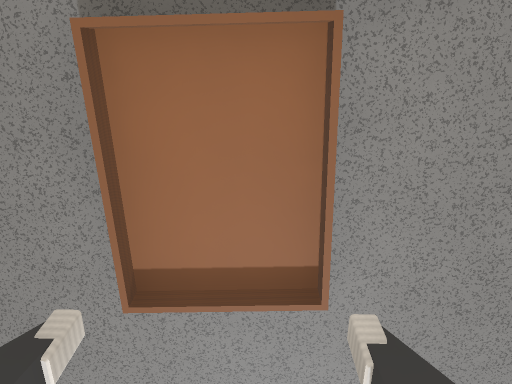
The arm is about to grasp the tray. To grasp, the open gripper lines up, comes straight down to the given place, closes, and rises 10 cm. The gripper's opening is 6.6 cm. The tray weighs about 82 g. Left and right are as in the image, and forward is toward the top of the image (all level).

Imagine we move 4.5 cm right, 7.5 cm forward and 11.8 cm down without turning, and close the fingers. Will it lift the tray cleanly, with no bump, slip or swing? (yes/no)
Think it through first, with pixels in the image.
Open fingertips: [261, 23] and [402, 24]
Their height above the table: 0.7 cm
Way in: a finger hits the tray at [260, 13].
Answer: no

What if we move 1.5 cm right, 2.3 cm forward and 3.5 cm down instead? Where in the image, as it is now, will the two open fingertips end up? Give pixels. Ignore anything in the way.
[166, 187] and [376, 190]

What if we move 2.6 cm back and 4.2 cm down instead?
[142, 302] and [317, 305]

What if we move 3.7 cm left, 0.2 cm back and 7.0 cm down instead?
[68, 214] and [224, 216]

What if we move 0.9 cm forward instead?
[78, 293] and [350, 297]

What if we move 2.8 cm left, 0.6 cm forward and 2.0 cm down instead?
[14, 258] and [238, 261]

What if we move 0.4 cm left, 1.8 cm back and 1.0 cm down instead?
[94, 349] and [322, 353]

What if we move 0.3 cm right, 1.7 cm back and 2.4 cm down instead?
[132, 315] and [335, 319]
